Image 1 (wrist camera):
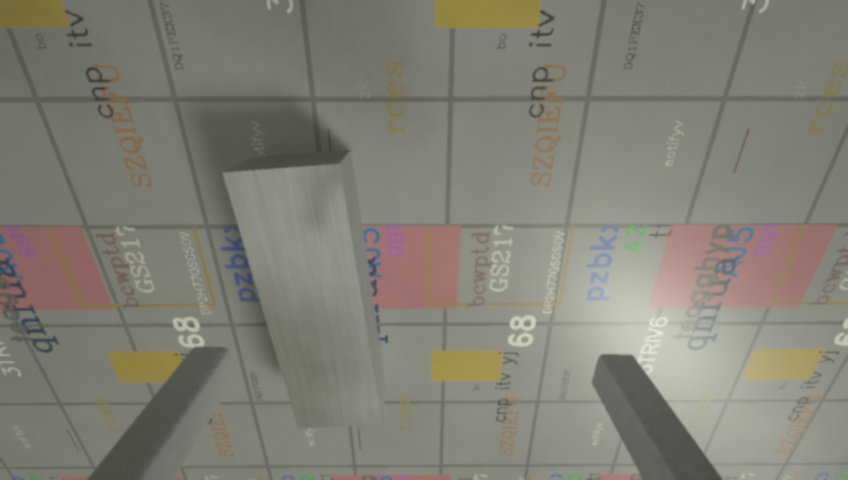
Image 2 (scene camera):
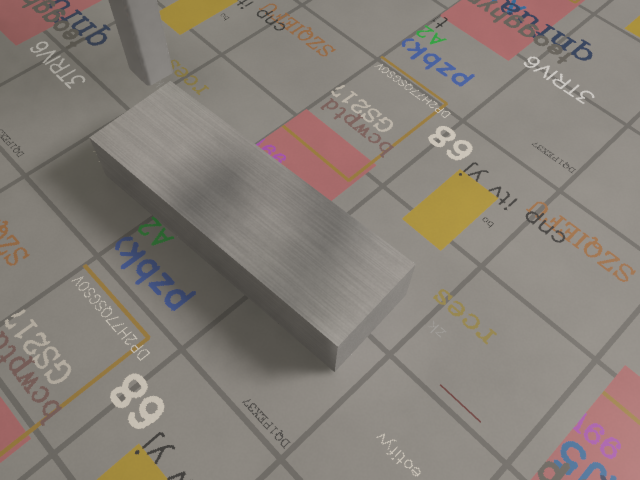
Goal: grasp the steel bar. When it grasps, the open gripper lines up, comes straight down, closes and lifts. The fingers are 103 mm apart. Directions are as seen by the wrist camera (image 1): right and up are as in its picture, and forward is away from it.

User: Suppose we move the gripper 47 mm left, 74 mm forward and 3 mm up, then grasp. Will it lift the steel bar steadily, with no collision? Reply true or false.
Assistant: true

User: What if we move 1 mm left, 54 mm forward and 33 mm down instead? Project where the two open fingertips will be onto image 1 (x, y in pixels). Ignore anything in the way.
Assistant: (294, 399) and (536, 403)

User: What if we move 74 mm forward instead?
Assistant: (310, 312) and (525, 316)
